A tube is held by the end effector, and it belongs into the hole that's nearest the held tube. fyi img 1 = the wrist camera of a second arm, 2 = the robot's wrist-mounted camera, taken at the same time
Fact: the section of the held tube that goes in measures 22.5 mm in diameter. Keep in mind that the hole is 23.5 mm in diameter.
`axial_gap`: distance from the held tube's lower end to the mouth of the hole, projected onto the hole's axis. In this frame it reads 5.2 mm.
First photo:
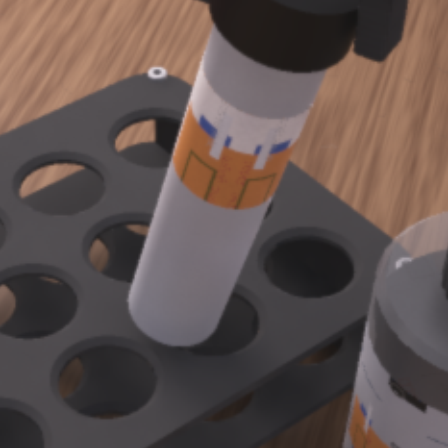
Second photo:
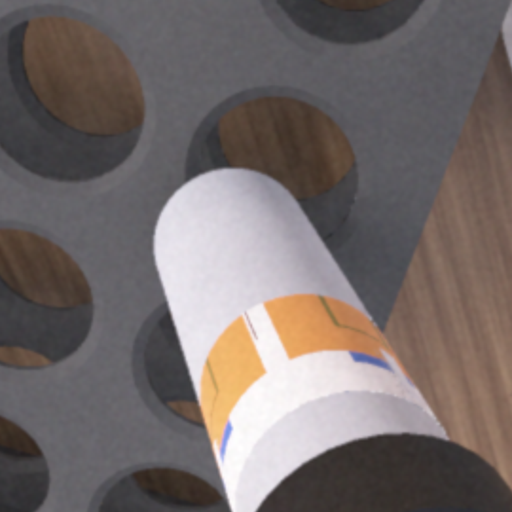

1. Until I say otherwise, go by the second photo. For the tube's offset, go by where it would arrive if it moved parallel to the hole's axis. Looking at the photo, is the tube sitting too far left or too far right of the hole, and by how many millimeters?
Too far left, 4.1 mm

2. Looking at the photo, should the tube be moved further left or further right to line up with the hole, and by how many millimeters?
Further right, 4.1 mm
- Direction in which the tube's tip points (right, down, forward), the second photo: [-0.25, -0.50, 0.83]
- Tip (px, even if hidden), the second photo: (231, 242)
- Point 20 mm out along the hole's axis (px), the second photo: (266, 226)
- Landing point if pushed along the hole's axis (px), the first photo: (172, 325)
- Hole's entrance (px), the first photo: (212, 317)

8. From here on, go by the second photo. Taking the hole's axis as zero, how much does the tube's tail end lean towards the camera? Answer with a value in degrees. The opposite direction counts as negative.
5

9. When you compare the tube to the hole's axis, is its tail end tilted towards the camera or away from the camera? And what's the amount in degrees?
5° towards
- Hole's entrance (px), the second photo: (277, 180)
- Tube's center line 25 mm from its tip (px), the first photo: (197, 243)

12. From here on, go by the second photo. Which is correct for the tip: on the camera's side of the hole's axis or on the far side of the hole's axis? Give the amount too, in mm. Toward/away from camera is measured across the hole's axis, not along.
9.3 mm to the far side

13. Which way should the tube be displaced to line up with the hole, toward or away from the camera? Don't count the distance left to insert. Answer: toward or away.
toward
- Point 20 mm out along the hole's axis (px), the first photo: (215, 255)

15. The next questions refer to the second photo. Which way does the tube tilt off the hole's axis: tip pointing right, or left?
Left

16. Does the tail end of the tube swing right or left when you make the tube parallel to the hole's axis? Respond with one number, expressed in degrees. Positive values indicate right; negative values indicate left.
-14
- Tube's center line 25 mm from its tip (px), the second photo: (261, 307)
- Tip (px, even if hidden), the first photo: (173, 310)
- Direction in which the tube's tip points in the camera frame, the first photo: [-0.23, 0.46, 0.86]
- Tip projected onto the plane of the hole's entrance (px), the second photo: (234, 230)
